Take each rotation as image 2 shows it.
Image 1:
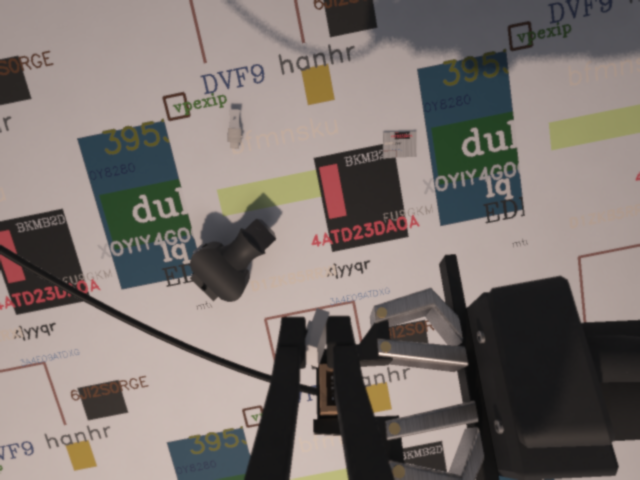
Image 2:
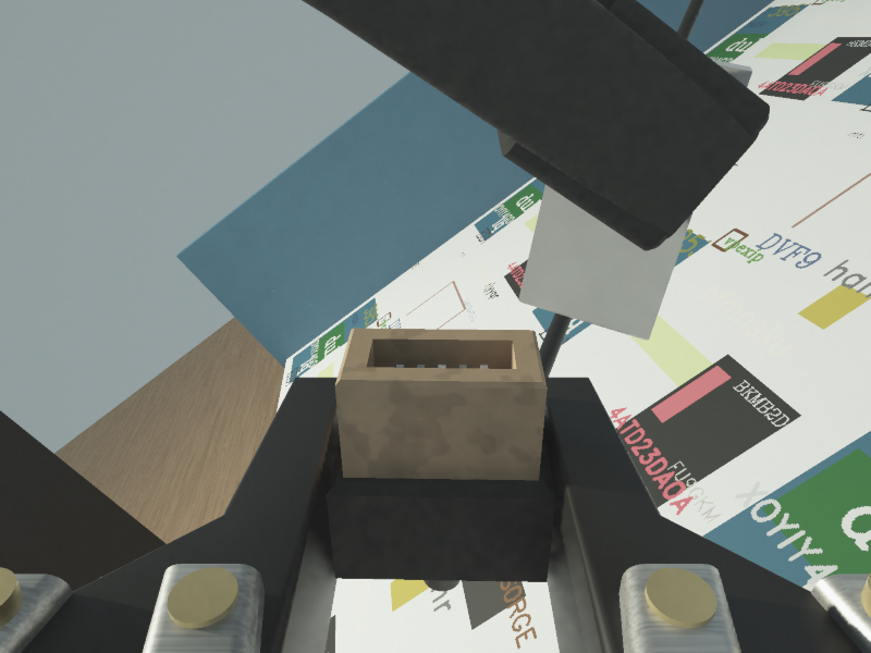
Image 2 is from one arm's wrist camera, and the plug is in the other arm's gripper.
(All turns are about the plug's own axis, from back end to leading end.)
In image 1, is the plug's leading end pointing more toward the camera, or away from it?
Away

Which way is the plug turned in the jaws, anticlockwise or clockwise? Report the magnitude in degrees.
Clockwise, 20 degrees

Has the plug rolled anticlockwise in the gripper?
No
